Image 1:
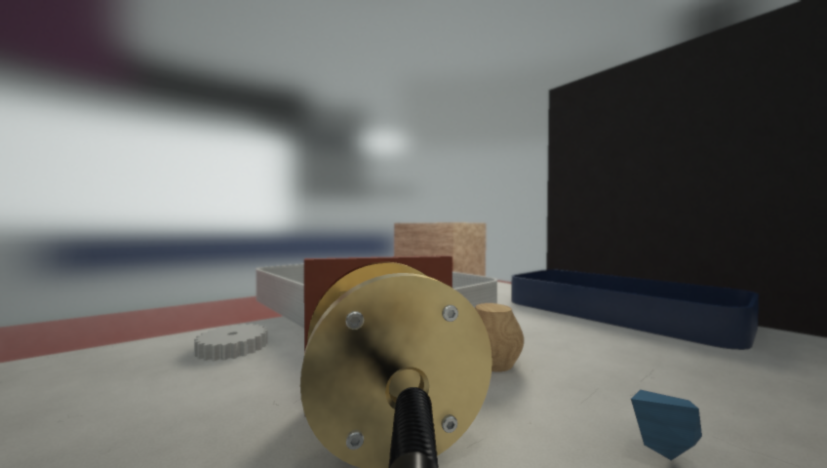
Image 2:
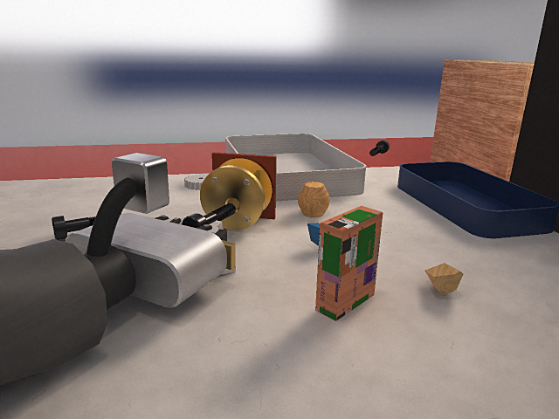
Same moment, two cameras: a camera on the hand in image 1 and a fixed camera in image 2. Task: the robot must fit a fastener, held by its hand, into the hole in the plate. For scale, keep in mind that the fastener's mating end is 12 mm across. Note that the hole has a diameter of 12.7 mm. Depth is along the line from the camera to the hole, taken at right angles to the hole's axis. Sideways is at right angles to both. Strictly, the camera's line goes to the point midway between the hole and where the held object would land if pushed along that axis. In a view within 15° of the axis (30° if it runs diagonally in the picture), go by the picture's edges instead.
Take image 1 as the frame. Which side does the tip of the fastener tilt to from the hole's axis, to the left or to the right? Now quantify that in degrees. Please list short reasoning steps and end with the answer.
Tip at (413, 404)
20 mm back along its center line: (413, 445)
If it were straight, that would be at (433, 445)
The difference has a component of 17.9 px to the left
At about 3.97 px/mm, that's 17.9 / 3.97 = 4.5 mm
Its tail end leans asin(4.5 / 20) = 13° that way, so its tip points to the right
Answer: 13° right
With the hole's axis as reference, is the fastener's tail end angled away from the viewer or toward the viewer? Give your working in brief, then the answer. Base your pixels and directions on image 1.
Tip at (413, 404)
20 mm back along its center line: (413, 445)
If it were straight, that would be at (433, 445)
The difference has a component of 9.1 px toward the viewer
At about 3.47 px/mm, that's 9.1 / 3.47 = 2.6 mm
Its tail end leans asin(2.6 / 20) = 7° that way, so its tip points away from the viewer
Answer: Toward
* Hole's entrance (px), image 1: (407, 389)
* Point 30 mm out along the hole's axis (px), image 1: (436, 448)
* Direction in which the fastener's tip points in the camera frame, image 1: [0.00, 0.00, 1.00]
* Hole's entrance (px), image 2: (232, 205)
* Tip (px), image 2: (231, 208)
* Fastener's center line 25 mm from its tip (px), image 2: (216, 216)
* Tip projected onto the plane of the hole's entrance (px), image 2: (233, 206)
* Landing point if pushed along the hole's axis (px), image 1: (408, 393)
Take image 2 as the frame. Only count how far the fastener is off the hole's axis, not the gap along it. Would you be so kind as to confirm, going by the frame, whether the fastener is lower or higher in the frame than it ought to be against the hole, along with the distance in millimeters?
Lower, 1.6 mm
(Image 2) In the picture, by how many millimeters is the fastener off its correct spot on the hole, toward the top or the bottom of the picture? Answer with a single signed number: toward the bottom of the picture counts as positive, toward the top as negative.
+1.6 mm
